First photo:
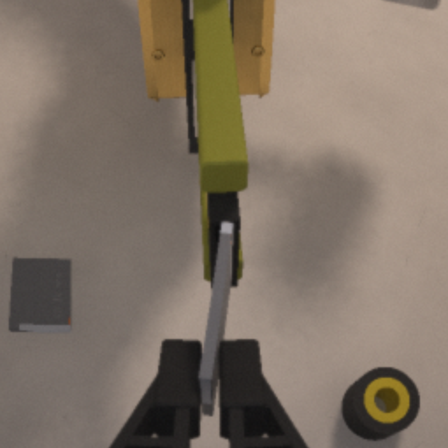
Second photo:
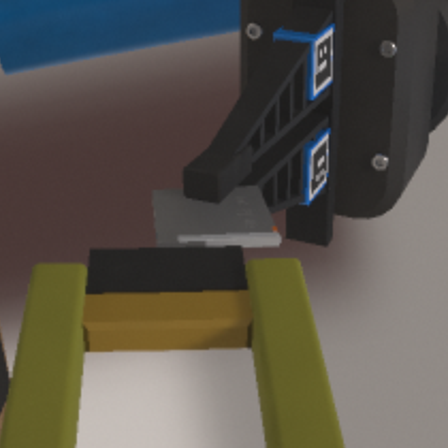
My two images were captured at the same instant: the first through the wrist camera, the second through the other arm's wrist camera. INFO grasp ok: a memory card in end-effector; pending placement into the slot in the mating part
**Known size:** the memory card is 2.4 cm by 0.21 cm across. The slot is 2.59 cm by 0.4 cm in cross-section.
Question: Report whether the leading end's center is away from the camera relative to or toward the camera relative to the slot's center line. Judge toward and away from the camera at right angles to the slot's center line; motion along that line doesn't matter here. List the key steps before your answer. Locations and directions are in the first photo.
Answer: The first photo: leading end at [227, 253], slot at [224, 257]
The second photo: leading end at [219, 244], slot at [166, 262]
Let g be the gap along the axis, d the offset away from the first photo's camera, and s the offset to the right in the first photo
s ≈ 0.6 mm
In the first photo it looks -0.8 mm out along the axis: 0.84 g + 0.54 d = -0.8
In the second photo it looks 10.3 mm across the axis (right is positive): -1.0 d + 0.05 s = 10.3
Solving: g = 5.6 mm, d = -10.3 mm
=> Toward
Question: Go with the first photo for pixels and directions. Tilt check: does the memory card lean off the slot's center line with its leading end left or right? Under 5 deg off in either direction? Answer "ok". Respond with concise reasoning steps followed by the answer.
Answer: Leading end at [227, 253]
30 mm back along its center line: [208, 389]
If it were straight, that would be at [237, 388]
The difference has a component of 29.7 px left
At about 5.6 px/mm, that's 29.7 / 5.6 = 5.3 mm
Its rear end leans asin(5.3 / 30) = 10° that way, so its leading end points right
=> Right
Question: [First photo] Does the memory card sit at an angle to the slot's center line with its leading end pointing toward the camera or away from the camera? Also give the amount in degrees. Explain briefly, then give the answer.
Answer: If it were straight, the memory card would be seen about 57° from end-on
It's seen about 59° from end-on
Its rear end leans 59 - 57 = 2° away from the camera, so its leading end points toward the camera
=> Toward, 2 deg
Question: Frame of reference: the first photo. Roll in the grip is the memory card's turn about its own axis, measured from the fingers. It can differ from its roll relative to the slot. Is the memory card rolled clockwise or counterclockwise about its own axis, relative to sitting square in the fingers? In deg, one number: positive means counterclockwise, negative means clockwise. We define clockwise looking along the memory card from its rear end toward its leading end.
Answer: 0
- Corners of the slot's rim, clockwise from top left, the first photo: [215, 225], [234, 224], [232, 285], [216, 285]
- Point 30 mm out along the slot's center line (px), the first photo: [233, 379]
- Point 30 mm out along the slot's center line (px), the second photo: [164, 186]
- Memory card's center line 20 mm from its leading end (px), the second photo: [209, 209]
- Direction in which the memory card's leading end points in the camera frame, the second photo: [0.05, 0.25, -0.97]
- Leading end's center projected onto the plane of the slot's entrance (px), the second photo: [220, 260]
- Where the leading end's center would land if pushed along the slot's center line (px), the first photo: [225, 231]
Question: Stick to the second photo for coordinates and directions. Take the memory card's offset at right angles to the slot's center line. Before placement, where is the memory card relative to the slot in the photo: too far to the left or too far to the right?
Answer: It's too far to the right.
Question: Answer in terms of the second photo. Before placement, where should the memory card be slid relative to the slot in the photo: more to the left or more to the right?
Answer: It should be slid more to the left.
